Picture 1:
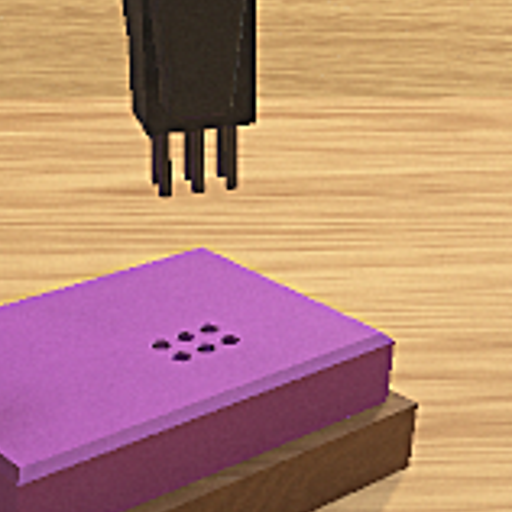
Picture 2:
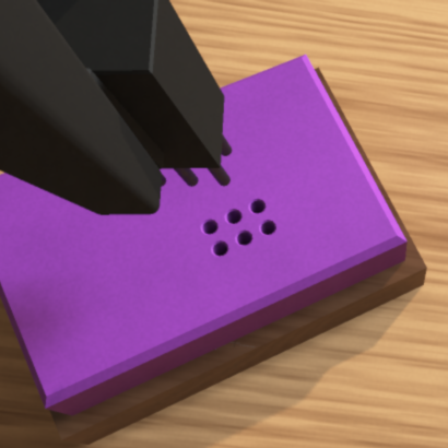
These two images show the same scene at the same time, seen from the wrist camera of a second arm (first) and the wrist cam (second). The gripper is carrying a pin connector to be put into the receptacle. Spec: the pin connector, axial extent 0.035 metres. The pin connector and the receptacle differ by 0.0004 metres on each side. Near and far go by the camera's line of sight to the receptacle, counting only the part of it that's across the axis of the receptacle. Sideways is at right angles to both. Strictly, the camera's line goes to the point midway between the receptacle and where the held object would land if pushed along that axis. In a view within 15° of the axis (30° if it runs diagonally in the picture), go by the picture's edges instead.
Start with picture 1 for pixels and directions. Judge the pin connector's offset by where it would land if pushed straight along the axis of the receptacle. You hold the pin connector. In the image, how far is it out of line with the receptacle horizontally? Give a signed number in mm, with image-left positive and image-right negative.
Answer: +1.2 mm
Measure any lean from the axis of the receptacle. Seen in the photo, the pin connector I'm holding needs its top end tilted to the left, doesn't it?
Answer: No
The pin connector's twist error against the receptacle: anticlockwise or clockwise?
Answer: The twist error is clockwise.
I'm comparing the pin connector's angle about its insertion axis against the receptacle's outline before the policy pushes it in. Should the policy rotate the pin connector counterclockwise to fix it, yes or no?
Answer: Yes.
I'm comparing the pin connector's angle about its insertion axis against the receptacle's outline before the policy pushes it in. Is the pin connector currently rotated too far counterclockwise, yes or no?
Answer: No.
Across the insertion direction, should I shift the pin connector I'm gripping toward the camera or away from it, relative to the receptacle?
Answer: I should shift it away from the camera.
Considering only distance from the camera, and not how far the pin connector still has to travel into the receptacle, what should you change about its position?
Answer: Move it farther from the camera
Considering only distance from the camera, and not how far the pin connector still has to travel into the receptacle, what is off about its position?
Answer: It is too close to the camera
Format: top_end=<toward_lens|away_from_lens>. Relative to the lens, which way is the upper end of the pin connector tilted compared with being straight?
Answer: top_end=toward_lens
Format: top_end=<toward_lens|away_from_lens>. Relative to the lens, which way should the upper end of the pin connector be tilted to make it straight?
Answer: top_end=away_from_lens
